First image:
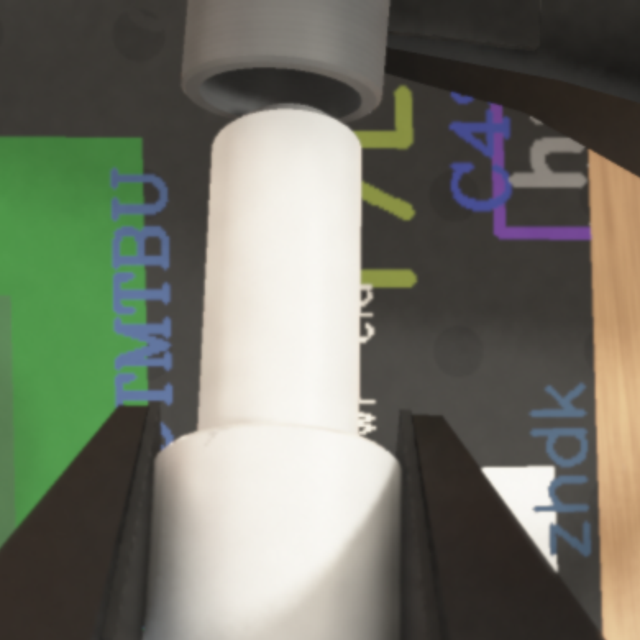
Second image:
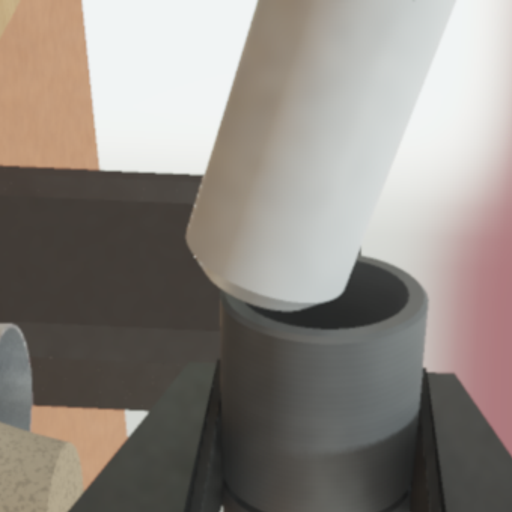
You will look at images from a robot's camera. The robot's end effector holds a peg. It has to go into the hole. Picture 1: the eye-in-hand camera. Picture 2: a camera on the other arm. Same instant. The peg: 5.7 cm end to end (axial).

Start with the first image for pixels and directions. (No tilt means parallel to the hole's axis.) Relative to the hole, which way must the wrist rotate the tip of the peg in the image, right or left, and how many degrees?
Right, 3 degrees
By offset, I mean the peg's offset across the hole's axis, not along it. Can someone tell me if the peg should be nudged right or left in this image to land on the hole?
It should be nudged left.
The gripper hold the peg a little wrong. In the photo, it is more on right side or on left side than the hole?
Right side
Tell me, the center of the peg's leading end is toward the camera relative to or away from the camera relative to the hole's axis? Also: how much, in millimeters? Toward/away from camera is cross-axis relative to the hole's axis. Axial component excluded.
away, 5.5 mm
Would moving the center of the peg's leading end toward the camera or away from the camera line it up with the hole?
toward
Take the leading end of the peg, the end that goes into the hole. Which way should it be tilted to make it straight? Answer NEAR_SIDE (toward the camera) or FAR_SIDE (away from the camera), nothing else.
NEAR_SIDE
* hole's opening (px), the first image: [280, 96]
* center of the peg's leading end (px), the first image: [287, 134]
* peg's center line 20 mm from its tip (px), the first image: [281, 334]
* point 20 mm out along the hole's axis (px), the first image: [260, 325]
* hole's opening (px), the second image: [324, 290]
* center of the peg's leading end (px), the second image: [259, 279]
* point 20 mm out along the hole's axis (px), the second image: [334, 45]
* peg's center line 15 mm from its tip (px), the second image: [318, 107]
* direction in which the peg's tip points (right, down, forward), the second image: [-0.32, 0.79, 0.53]
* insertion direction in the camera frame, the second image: [-0.03, 0.84, 0.54]
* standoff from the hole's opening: 1.5 mm
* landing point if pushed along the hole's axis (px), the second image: [259, 296]
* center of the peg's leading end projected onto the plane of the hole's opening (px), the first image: [288, 118]
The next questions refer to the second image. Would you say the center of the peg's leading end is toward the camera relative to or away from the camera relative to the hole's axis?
toward
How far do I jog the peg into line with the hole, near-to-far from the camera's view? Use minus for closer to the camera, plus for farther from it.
+1.4 mm
